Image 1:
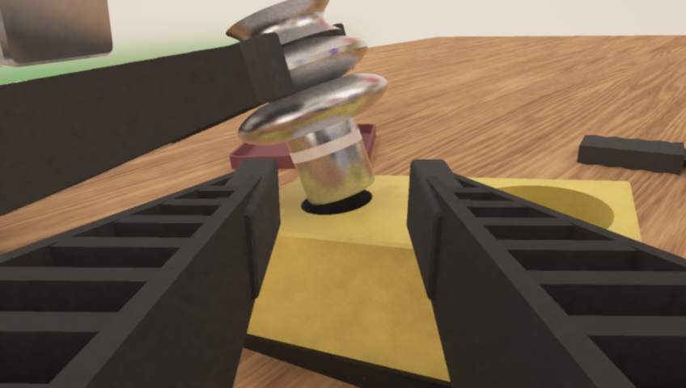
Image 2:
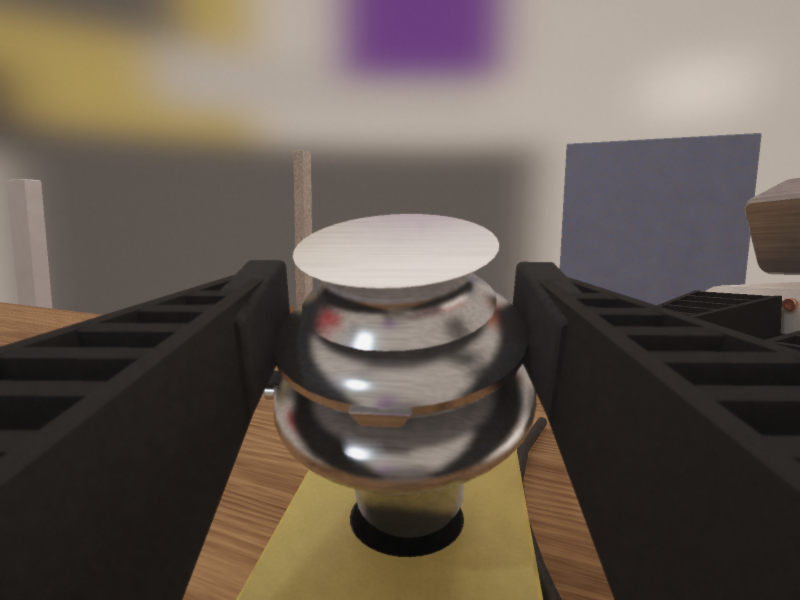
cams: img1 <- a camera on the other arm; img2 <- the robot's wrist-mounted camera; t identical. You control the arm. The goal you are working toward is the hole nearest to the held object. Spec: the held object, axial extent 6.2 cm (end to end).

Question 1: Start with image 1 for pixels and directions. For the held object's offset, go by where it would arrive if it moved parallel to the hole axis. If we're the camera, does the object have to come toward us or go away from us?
away from us
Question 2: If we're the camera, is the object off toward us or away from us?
toward us
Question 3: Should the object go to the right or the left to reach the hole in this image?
The left
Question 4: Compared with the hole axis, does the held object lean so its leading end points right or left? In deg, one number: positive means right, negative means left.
11
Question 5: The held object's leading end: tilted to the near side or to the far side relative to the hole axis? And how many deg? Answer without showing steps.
8° to the near side
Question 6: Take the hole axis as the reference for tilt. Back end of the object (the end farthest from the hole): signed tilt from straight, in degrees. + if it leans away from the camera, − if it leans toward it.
8°
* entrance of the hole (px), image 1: [336, 200]
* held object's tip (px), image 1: [342, 191]
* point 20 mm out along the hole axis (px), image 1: [328, 147]
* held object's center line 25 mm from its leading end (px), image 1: [318, 124]
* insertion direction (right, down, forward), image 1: [0.14, 0.93, 0.34]
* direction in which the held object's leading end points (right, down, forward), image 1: [0.33, 0.92, 0.20]
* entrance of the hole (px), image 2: [406, 515]
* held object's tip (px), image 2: [409, 493]
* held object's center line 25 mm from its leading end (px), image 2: [405, 408]
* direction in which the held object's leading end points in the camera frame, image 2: [0.05, 0.89, 0.45]
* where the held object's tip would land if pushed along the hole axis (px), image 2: [409, 507]
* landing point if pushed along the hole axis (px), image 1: [344, 201]
